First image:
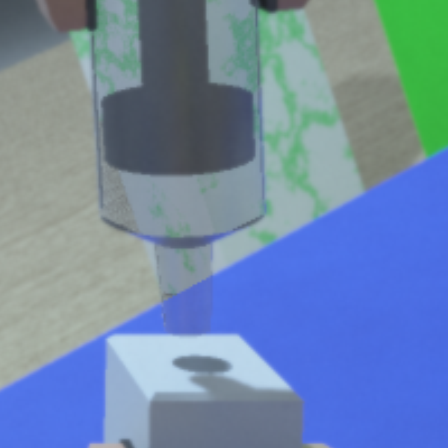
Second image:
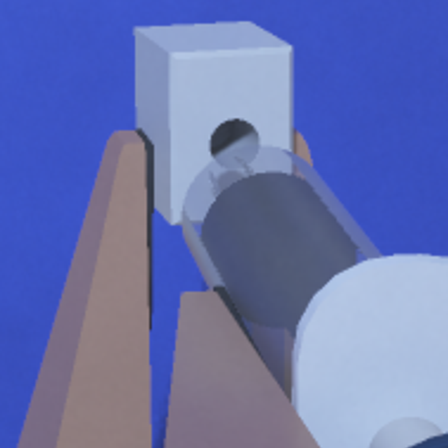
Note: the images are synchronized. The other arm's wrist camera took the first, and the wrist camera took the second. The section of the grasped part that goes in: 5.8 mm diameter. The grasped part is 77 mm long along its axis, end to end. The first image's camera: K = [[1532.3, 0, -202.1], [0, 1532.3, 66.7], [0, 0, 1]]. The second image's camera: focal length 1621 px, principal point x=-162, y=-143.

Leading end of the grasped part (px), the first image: x=187, y=328
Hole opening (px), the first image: x=202, y=364
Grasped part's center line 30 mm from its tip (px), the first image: x=173, y=44
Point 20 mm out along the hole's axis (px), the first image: x=208, y=177
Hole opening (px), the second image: x=234, y=144
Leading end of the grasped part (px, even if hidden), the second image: x=229, y=174
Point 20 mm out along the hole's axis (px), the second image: x=295, y=194
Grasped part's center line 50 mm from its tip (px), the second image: x=363, y=383
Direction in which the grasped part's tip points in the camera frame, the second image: [0.00, -0.18, 0.98]
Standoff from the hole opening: 4.5 mm
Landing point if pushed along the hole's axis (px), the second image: x=216, y=163
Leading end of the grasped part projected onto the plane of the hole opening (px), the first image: x=186, y=370

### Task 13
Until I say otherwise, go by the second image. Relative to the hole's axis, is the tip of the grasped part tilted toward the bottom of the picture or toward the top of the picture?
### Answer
Up

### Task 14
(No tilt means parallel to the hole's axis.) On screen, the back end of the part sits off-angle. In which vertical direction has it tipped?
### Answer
Down

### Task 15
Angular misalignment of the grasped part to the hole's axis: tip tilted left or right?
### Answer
Right

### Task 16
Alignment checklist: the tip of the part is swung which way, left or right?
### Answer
right

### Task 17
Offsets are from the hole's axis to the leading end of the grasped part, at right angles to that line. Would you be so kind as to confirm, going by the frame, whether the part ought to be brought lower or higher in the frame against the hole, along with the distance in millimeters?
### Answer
Higher, 2.3 mm

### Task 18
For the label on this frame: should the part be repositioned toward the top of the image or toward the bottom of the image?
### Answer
Top

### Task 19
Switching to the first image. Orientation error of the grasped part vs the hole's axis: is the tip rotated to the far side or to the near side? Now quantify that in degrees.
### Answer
Far side, 6 deg

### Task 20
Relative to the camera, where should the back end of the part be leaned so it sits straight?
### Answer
Away from the camera

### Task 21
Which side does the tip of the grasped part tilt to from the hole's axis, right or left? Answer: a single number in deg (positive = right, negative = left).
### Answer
4

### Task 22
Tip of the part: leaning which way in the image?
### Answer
Right
